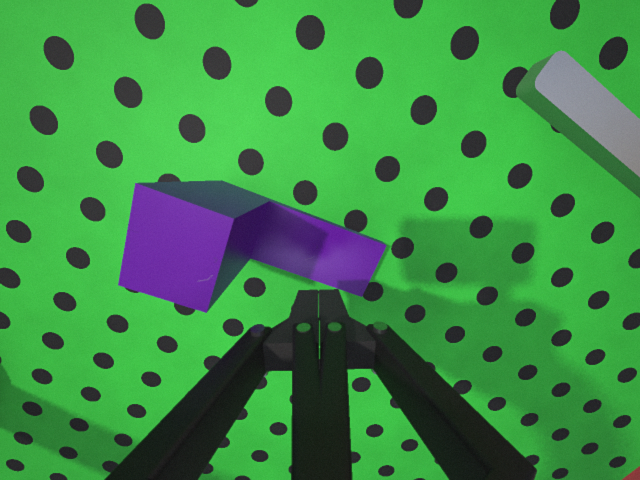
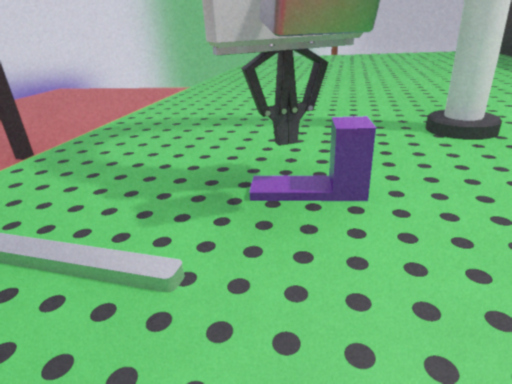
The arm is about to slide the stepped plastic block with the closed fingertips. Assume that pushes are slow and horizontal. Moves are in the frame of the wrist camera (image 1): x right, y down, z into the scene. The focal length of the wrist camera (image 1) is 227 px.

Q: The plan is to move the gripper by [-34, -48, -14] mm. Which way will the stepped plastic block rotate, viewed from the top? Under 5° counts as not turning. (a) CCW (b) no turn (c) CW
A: a

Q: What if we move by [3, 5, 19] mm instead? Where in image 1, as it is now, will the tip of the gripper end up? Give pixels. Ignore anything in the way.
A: [324, 299]

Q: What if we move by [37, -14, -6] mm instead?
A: [400, 271]

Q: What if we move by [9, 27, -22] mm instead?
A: [341, 387]

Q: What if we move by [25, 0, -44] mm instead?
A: [406, 342]
